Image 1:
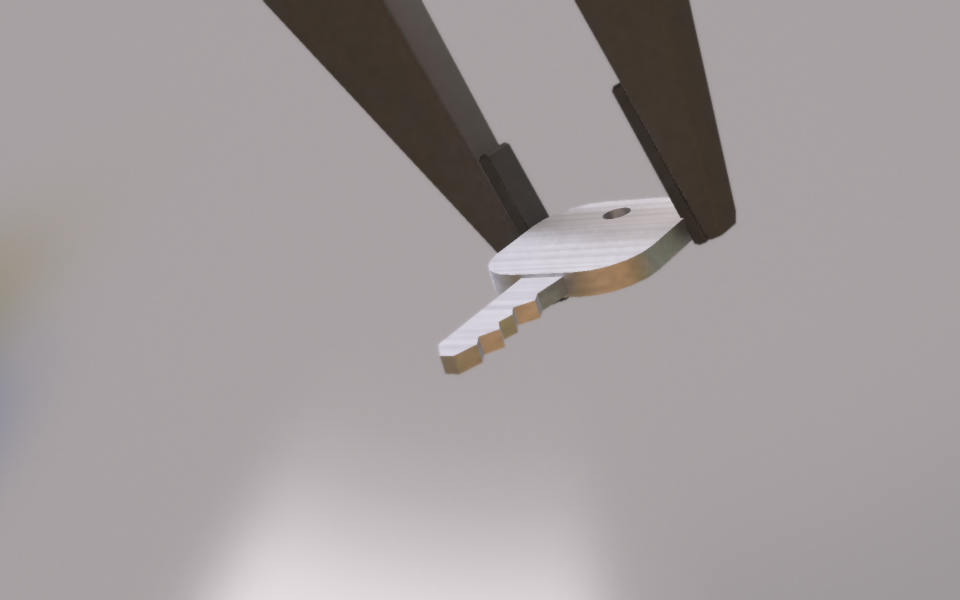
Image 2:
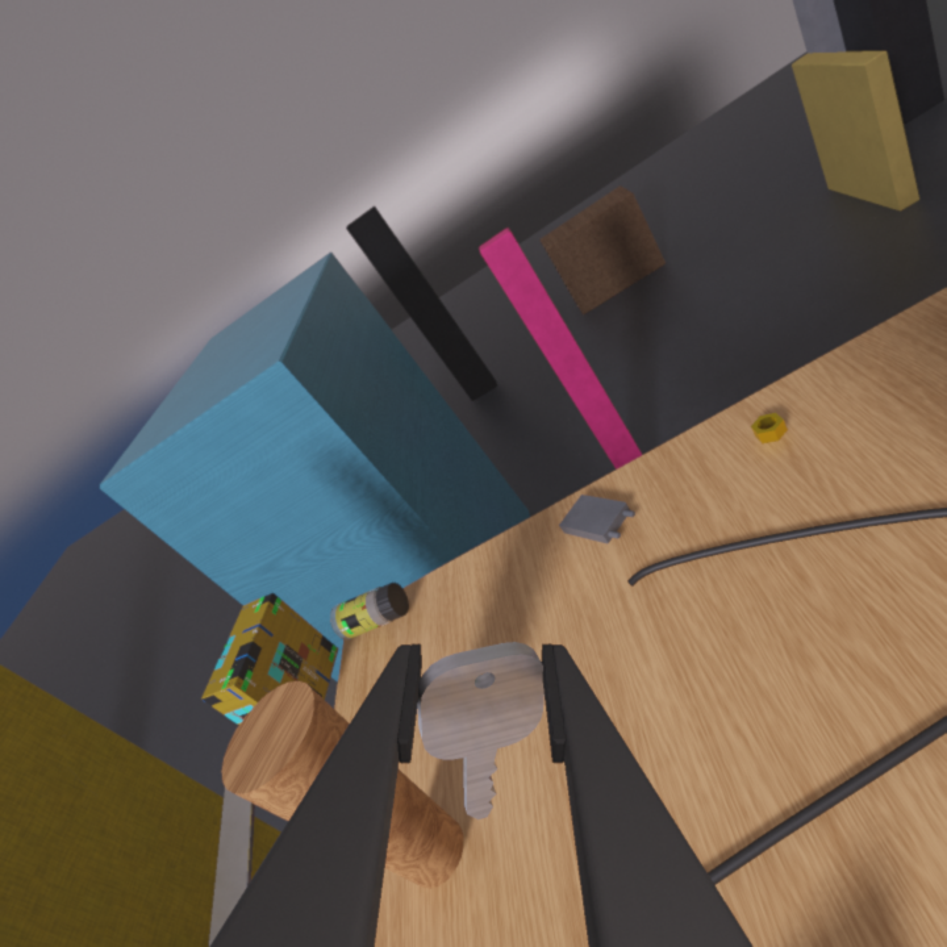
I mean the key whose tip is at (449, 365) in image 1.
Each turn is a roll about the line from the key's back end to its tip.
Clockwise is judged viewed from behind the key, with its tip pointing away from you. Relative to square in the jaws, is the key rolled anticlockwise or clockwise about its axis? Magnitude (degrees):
Anticlockwise, 17 deg
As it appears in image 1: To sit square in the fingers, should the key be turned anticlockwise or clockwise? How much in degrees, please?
Anticlockwise, 17 deg
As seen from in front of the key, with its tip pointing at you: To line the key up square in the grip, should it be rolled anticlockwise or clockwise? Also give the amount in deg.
Anticlockwise, 17 deg
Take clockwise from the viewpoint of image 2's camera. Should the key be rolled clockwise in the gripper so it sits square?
Yes
